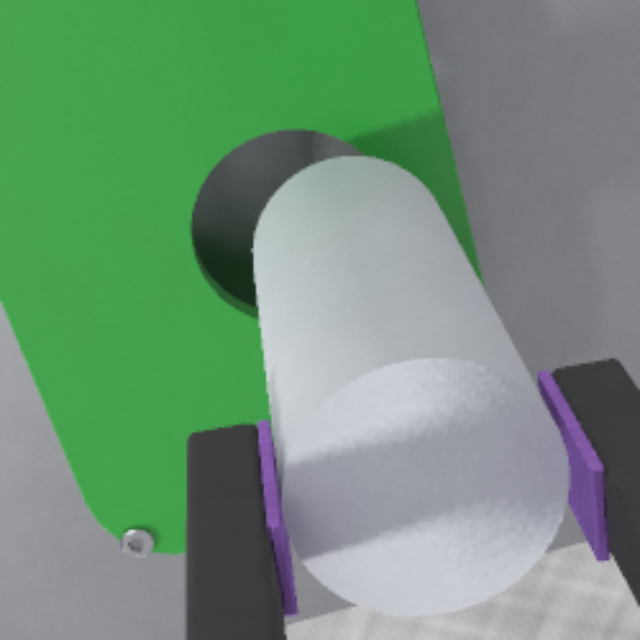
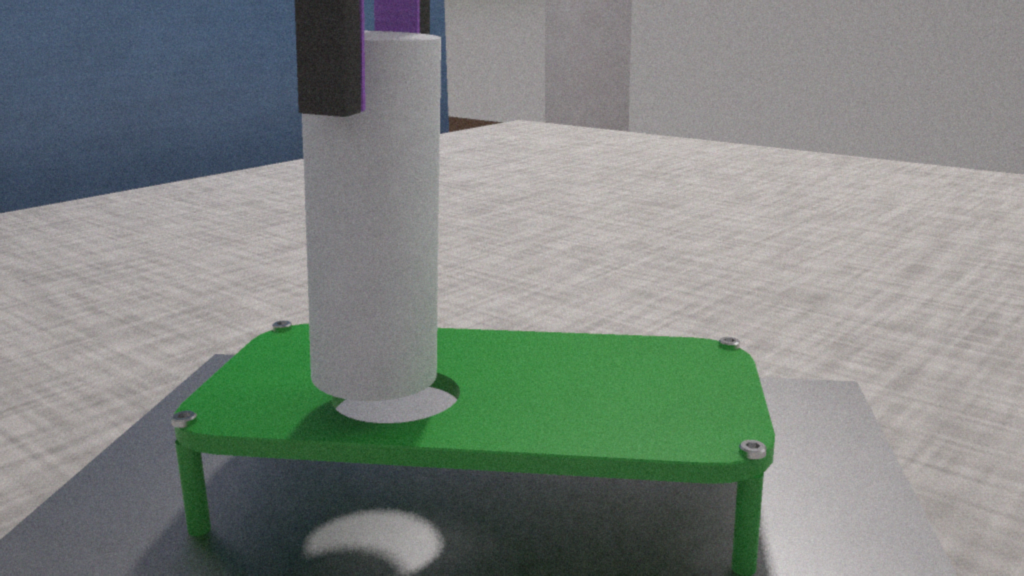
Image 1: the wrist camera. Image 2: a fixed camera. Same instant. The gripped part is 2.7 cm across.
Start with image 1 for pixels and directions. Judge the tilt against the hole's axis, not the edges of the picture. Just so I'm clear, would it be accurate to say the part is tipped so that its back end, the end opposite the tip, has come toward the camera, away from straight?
Yes
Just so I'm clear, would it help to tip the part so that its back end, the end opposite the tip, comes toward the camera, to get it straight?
No
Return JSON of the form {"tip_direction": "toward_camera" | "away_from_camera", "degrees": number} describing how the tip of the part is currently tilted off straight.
{"tip_direction": "away_from_camera", "degrees": 3}
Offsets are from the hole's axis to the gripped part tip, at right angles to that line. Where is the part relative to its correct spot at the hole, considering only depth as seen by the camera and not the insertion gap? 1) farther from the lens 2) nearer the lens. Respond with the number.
1
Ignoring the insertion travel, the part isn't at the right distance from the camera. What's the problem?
It's too far from the camera.
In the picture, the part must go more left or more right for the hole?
More left
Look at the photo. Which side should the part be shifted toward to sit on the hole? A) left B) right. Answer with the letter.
A
